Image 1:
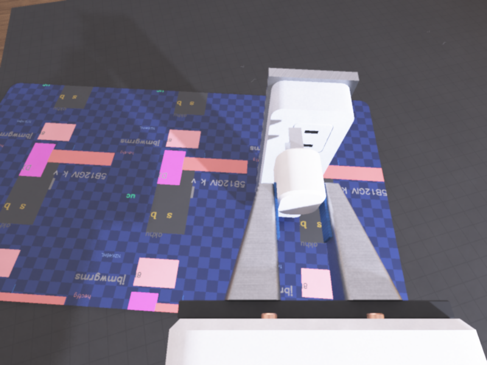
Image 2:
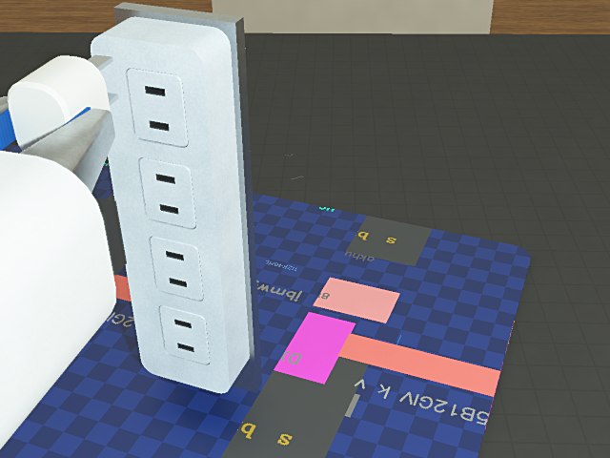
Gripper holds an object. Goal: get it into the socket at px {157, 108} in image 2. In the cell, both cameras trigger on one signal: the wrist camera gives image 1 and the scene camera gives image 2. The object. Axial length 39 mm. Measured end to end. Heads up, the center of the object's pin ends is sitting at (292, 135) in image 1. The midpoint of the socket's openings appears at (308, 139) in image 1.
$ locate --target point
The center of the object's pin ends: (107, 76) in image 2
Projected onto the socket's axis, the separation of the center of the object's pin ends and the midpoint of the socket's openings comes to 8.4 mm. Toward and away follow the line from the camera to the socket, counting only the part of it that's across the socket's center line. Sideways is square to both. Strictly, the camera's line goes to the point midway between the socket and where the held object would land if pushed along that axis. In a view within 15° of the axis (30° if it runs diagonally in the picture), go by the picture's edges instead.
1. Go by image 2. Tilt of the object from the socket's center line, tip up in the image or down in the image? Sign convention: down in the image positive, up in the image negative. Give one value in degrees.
-2
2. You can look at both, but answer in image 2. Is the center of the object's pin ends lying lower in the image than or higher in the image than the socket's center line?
higher
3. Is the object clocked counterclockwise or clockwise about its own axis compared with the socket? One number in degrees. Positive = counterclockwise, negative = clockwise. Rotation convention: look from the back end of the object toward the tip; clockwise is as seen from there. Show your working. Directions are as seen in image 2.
Across its tip, its midline runs from (104, 55) to (111, 96)
Matched to the socket, that would run from (104, 55) to (110, 96)
So it's rolled about 0°
So: 0
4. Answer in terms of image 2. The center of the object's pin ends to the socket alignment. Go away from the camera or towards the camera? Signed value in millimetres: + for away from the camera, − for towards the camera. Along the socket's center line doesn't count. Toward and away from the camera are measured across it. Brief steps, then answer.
Image 2: tip at (107, 76), socket at (157, 108)
Image 1: tip at (292, 135), socket at (308, 139)
Let g be the gap along the axis, d the offset away from image 2's camera, and s the offset downward in image 2
s ≈ -17.6 mm
In image 2 it looks 5.9 mm out along the axis: 0.65 g + 0.76 d + 0.04 s = 5.9
In image 1 it looks -8.0 mm across the axis (right is positive): -0.93 d + 0.38 s = -8.0
Solving: g = 8.5 mm, d = 1.4 mm
So: -1.4
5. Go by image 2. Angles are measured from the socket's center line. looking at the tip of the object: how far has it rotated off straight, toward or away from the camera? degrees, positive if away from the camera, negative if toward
+3°
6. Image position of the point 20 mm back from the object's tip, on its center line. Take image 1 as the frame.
(295, 169)
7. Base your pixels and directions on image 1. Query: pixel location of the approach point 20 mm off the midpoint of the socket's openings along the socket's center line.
(310, 169)
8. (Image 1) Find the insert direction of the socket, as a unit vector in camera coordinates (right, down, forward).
[0.06, -0.89, 0.46]
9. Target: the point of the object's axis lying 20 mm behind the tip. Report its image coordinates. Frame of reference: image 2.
(74, 101)
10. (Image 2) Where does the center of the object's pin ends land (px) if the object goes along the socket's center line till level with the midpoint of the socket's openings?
(121, 66)
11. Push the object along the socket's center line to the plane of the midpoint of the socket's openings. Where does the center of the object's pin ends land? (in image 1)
(292, 122)
